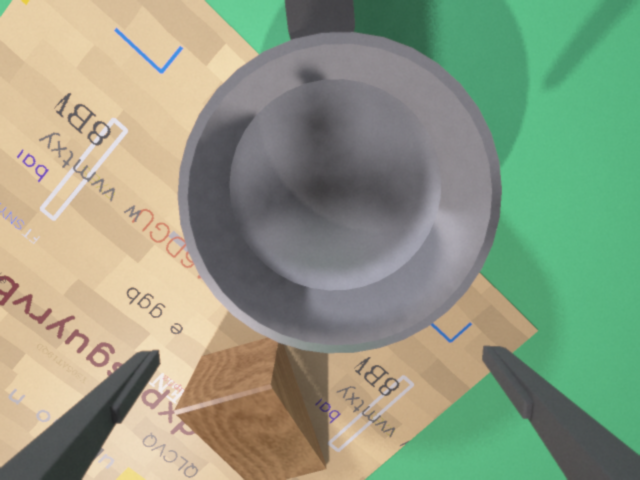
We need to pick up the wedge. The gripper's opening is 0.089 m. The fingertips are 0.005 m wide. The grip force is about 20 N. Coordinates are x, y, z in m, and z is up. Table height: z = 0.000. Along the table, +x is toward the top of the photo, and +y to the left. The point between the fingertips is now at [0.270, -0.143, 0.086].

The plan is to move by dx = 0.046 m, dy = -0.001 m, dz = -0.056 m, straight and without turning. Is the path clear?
No.

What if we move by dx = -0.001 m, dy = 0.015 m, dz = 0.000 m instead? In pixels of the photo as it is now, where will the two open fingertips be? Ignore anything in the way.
[107, 360] and [427, 356]

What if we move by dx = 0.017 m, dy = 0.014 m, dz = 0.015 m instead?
[71, 322] and [450, 318]
